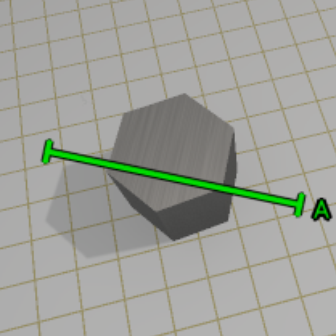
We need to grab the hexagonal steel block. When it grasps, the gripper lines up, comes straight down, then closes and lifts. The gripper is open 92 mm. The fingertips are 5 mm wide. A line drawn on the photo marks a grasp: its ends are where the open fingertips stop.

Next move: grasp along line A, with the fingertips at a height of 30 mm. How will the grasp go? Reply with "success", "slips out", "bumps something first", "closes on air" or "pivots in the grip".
success
